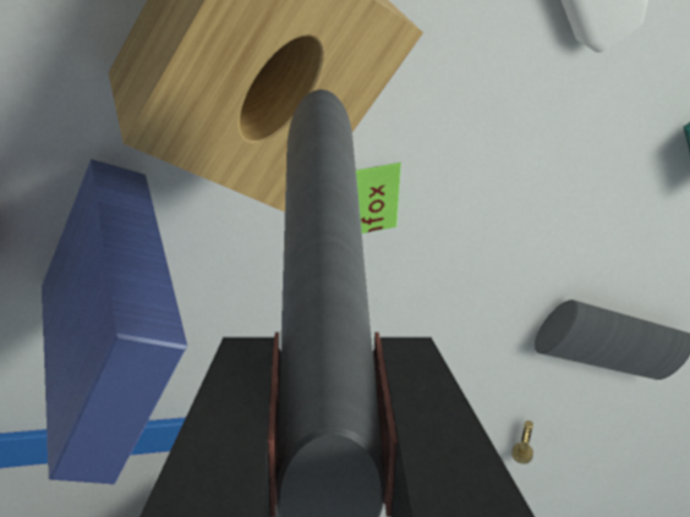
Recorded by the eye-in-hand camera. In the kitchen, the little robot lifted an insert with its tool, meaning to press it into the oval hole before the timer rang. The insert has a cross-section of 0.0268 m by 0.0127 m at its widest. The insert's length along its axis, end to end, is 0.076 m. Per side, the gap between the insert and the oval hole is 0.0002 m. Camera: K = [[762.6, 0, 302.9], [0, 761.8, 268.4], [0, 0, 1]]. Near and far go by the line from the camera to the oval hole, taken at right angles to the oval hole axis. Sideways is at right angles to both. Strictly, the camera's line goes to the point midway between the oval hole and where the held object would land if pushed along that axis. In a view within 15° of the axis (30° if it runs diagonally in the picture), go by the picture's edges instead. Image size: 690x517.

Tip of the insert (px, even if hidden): (319, 151)
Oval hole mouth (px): (280, 91)
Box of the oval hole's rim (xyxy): [240, 36, 321, 141]
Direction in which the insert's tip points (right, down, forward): [0.00, -0.66, 0.75]
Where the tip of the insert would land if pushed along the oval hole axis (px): (280, 86)
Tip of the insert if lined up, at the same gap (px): (319, 155)
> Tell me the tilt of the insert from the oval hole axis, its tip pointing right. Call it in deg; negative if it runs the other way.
15
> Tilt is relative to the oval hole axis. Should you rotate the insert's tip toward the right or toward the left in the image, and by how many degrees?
Toward the left, 15°
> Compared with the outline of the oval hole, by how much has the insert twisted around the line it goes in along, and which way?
Anticlockwise, 35°.
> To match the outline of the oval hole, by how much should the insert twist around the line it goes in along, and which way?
Clockwise, 35°.
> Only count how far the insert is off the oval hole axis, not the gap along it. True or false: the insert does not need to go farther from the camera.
False
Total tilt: 16 degrees
